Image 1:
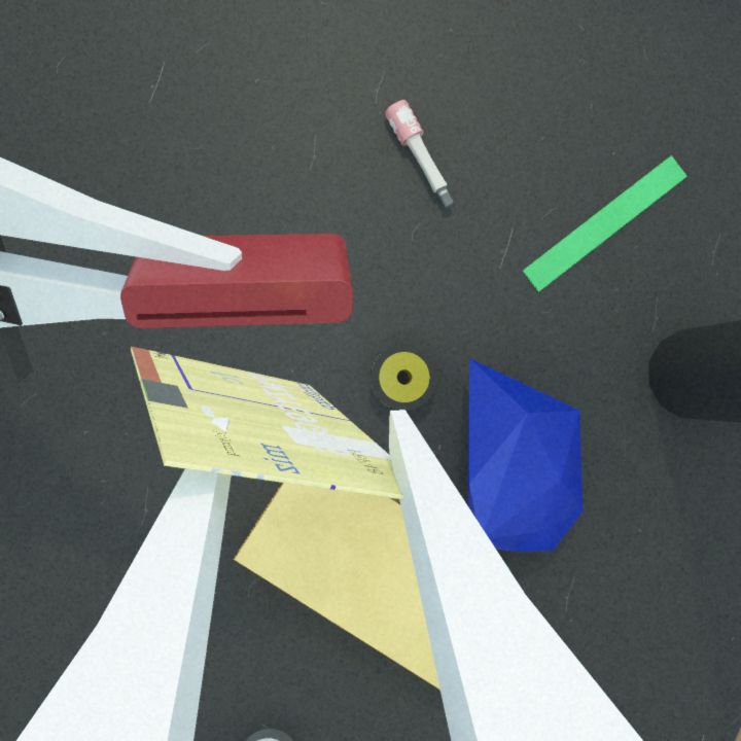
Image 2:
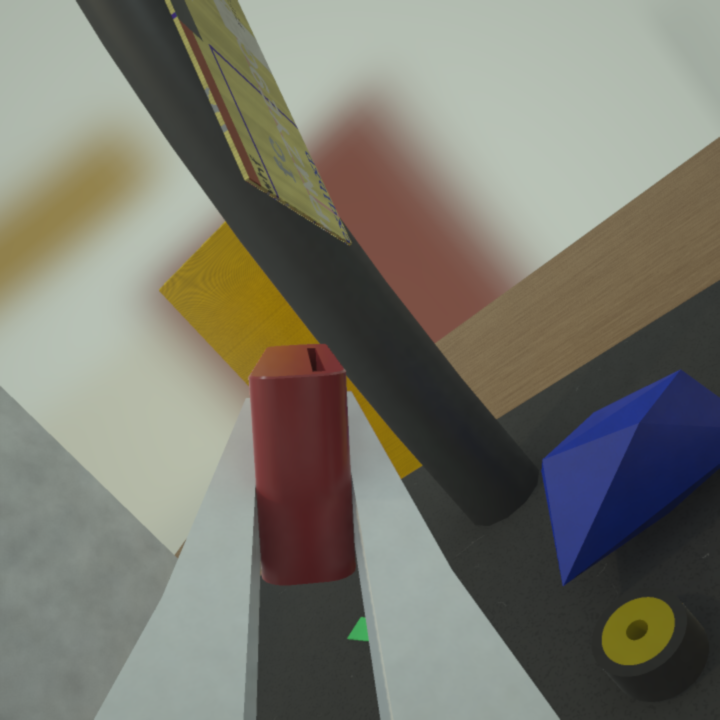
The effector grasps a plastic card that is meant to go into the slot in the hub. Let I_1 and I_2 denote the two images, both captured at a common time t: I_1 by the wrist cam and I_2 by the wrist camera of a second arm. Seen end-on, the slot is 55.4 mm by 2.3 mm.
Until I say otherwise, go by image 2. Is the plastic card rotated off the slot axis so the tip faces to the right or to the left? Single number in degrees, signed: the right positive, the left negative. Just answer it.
20

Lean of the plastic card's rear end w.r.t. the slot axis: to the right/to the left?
left

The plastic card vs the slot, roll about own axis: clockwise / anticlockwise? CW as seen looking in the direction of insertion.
clockwise

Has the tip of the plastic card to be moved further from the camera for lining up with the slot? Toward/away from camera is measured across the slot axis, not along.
no

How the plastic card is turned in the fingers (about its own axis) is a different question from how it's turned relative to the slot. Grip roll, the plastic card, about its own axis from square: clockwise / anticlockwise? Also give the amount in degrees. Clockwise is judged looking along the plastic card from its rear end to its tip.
clockwise, 19 deg

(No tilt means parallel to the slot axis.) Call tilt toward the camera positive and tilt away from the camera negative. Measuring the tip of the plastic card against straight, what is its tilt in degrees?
+18°

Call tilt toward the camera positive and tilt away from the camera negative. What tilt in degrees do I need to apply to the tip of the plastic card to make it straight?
-18°

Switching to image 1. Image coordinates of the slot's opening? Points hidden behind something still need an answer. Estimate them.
[222, 314]

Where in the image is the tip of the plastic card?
[225, 368]

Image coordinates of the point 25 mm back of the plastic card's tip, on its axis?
[243, 391]

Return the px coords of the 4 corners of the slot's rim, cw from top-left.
[136, 314], [305, 309], [306, 315], [137, 320]

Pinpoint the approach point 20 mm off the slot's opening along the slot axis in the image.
[217, 348]

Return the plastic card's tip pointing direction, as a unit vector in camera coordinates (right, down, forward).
[-0.39, -0.25, 0.89]

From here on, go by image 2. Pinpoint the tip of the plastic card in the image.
[308, 218]

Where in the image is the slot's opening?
[314, 357]

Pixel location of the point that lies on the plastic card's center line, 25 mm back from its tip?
[264, 121]

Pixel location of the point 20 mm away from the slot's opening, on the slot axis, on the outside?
[309, 262]

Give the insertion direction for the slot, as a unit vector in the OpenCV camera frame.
[0.05, 0.99, 0.10]

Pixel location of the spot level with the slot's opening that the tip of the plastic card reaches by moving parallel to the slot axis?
[316, 355]

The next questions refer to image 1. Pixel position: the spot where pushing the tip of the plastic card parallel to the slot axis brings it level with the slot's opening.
[232, 315]
